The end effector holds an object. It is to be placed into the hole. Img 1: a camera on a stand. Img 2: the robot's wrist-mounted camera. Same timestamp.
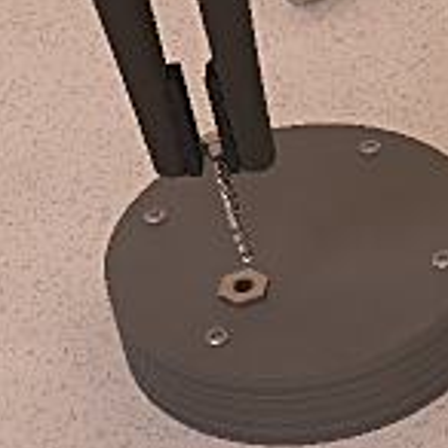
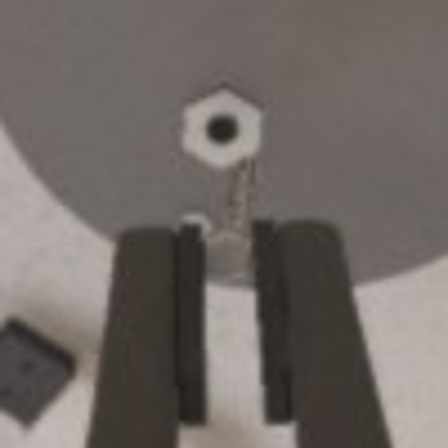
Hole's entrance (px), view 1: (243, 285)

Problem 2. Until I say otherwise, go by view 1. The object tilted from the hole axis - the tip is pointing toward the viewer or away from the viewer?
Toward

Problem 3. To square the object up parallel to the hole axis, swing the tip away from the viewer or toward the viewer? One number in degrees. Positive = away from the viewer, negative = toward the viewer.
10
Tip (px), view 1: (248, 257)
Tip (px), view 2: (245, 168)

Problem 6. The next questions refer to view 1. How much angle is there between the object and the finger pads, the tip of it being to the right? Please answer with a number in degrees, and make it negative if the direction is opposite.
5
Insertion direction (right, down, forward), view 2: [0.02, -0.32, 0.95]
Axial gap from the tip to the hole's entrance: 8 mm

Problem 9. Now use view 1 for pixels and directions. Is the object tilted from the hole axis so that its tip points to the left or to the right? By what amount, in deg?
Right, 4°
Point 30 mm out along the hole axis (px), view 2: (231, 255)
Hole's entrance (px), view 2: (222, 129)
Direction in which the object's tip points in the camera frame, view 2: [0.13, -0.18, 0.97]
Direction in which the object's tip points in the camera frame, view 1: [0.16, 0.82, 0.56]

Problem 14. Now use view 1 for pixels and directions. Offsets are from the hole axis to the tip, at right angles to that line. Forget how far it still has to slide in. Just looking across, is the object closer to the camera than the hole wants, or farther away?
closer

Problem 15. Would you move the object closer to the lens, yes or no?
No
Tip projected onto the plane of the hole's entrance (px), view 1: (254, 288)
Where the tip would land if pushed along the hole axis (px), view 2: (242, 137)

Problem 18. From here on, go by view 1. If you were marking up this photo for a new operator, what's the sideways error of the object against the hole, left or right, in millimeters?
Right, 2 mm

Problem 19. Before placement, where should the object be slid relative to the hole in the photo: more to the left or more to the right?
It should be slid more to the left.
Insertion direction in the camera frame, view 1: [0.05, 0.73, 0.68]
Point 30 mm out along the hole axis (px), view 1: (217, 169)
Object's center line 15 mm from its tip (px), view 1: (228, 193)
